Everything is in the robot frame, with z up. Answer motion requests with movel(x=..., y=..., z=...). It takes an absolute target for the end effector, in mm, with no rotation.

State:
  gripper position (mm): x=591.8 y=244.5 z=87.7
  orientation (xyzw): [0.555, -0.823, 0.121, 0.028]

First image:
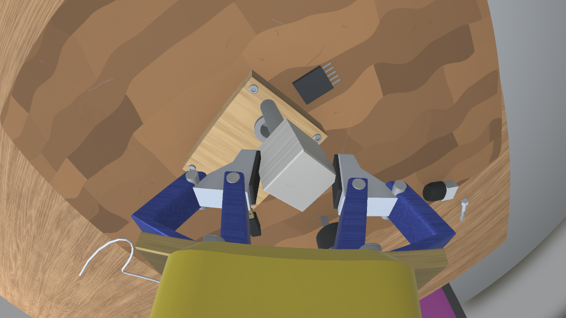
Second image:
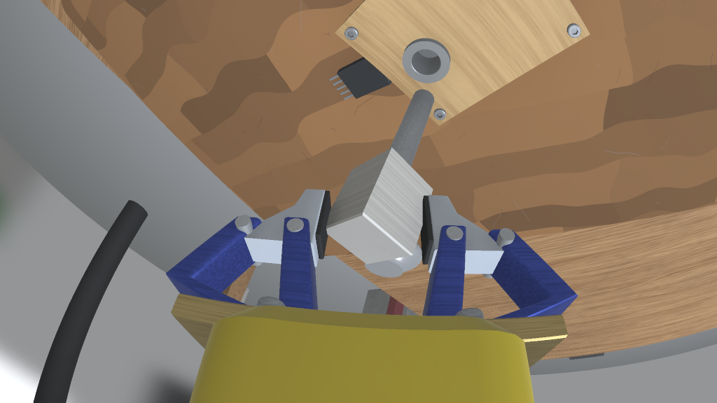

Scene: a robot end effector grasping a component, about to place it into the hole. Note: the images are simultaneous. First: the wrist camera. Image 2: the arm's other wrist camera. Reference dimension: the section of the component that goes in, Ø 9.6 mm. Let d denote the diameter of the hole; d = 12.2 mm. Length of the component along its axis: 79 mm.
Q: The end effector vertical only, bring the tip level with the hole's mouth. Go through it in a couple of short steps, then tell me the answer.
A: Now at x=591.8 y=244.5 z=87.7
Move by x=0.0 y=0.0 z=-0.5
x: 591.8 + 0.0 = 591.8
y: 244.5 + 0.0 = 244.5
z: 87.7 - 0.5 = 87.2
So: movel(x=591.8, y=244.5, z=87.2)
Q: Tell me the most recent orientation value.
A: [0.555, -0.823, 0.121, 0.028]
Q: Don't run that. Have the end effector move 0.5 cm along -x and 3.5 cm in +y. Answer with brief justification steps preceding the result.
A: Now at x=591.8 y=244.5 z=87.7
Move by x=-5.0 y=35.0 z=0.0
x: 591.8 - 5.0 = 586.8
y: 244.5 + 35.0 = 279.5
z: 87.7 + 0.0 = 87.7
So: movel(x=586.8, y=279.5, z=87.7)
